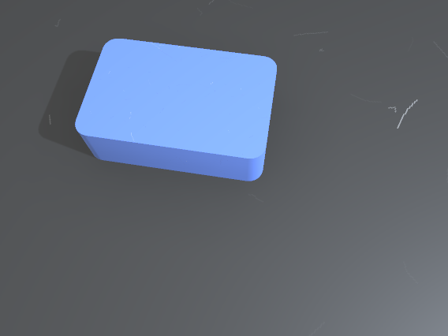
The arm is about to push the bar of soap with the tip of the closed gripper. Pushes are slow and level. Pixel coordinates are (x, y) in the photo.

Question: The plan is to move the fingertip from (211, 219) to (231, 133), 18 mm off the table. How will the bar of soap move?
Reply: It slides, and turns counterclockwise by about 20° (seen from above).
